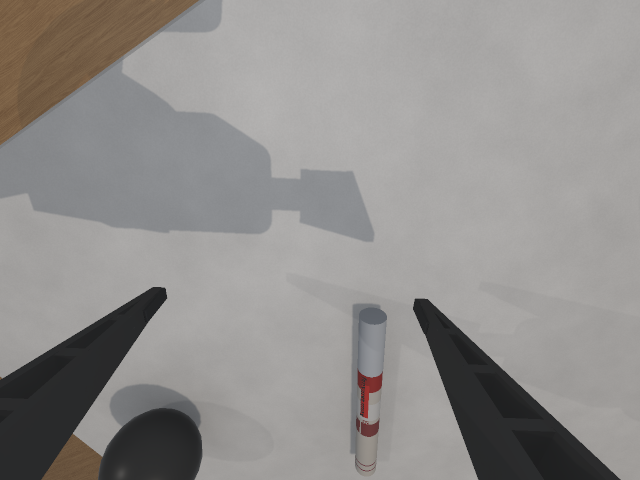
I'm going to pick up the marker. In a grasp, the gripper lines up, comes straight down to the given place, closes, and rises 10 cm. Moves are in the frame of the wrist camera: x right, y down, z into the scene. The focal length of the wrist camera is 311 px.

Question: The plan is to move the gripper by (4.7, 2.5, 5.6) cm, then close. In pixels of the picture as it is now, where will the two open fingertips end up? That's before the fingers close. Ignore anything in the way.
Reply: (290, 318) and (463, 325)

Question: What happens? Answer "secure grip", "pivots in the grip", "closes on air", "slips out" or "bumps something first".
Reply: secure grip

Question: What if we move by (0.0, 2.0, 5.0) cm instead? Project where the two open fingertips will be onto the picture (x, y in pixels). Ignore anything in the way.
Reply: (208, 313) and (388, 320)

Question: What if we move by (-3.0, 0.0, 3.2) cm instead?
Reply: (138, 282) and (337, 291)
